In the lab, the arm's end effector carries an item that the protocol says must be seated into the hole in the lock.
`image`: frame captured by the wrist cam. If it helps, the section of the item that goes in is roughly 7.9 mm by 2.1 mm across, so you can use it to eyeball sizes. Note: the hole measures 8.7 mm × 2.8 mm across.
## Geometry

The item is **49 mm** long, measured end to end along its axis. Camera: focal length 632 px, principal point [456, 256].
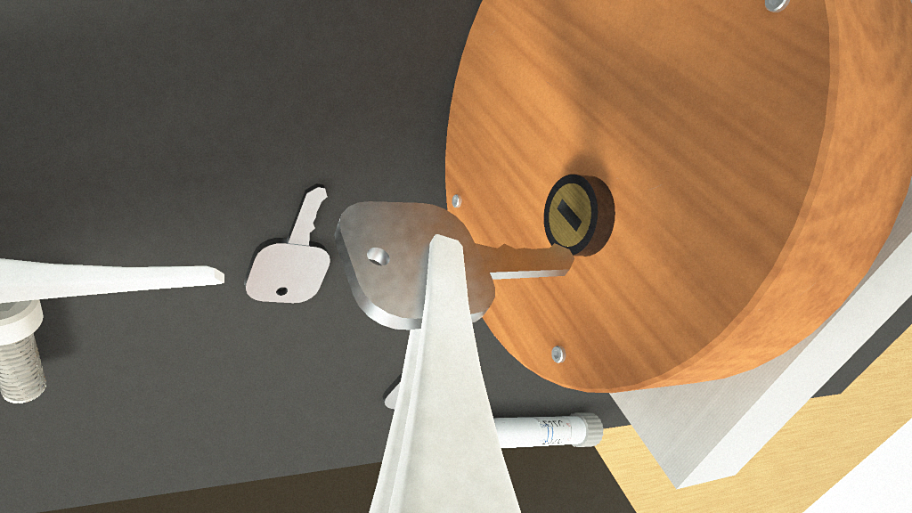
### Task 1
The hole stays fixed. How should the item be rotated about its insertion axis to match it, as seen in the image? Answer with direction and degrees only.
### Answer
counterclockwise 10 degrees
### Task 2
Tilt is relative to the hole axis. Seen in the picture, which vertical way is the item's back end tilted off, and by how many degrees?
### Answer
Down, 2°
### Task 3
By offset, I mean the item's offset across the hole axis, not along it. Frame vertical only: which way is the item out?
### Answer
Toward the bottom
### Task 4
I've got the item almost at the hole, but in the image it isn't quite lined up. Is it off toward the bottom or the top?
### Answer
bottom
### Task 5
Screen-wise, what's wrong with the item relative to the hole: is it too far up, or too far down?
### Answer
It's too far down on the screen.
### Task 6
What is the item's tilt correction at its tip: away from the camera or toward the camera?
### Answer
The tip needs 2° toward the camera.
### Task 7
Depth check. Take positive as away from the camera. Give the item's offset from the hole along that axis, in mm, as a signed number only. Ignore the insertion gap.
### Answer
-7
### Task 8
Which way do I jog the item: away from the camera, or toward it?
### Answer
away
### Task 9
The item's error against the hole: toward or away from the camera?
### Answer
Toward
